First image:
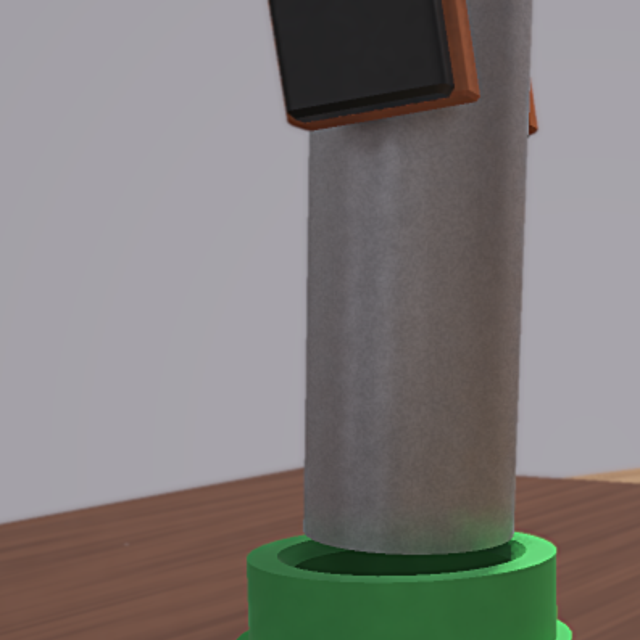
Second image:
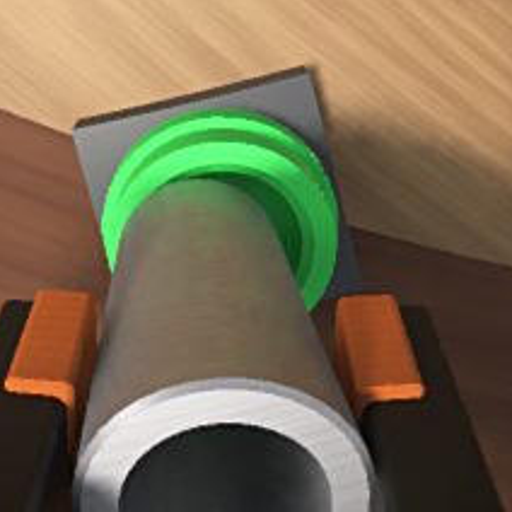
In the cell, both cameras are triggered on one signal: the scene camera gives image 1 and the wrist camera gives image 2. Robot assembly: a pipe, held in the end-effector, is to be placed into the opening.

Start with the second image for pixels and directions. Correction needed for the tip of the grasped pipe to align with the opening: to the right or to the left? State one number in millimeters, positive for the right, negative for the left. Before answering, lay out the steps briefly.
Tip at x=198, y=254, opening at x=222, y=249
Gap along the axis ≈ 2.0 mm
Pushed straight in, it lands at x=198, y=251
Its miss has a component of 24.5 px to the left
Scale that way ≈ 5.58 px/mm
Offset = 24.5 / 5.58 = 4.4 mm
=> 4.4
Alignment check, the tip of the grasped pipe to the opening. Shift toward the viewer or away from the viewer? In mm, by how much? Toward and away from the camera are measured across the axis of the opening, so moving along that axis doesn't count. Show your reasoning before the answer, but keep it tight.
The second image: tip at x=198, y=254, opening at x=222, y=249
The first image: tip at x=409, y=530, opening at x=403, y=551
Let g be the gap along the axis, d the offset away from the second image's camera, and s the offset to the right in the second image
s ≈ -4.4 mm
In the second image it looks 0.7 mm out along the axis: 0.34 g + 0.94 d + 0.03 s = 0.7
In the first image it looks 2.8 mm out along the axis: 0.98 g + 0.04 d - 0.18 s = 2.8
Solving: g = 2.0 mm, d = 0.1 mm
=> Toward, 0.1 mm
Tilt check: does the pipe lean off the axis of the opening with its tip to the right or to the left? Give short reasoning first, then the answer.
Tip at x=198, y=254
50 mm back along its center line: x=209, y=363
If it were straight, that would be at x=198, y=380
The difference has a component of 12.0 px to the right
At about 7.8 px/mm, that's 12.0 / 7.8 = 1.5 mm
Its back end leans asin(1.5 / 50) = 2° that way, so its tip points to the left
=> Left
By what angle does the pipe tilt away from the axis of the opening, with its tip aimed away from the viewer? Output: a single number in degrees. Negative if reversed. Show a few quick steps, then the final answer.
If it were straight, the pipe would be seen about 20° from end-on
It's seen about 17° from end-on
Its back end leans 20 - 17 = 3° toward the viewer, so its tip points away from the viewer
=> 3
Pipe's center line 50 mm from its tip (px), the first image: x=418, y=161
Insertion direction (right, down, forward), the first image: [0.00, 0.99, 0.13]
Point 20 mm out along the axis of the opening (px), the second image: x=225, y=290
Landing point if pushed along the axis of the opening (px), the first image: x=409, y=545
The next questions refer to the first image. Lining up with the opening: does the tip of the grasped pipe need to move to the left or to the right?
Left
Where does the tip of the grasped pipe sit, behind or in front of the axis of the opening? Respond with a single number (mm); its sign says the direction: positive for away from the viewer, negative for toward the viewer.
4.3
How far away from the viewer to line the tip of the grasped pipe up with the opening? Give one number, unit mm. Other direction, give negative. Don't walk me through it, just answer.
-4.3
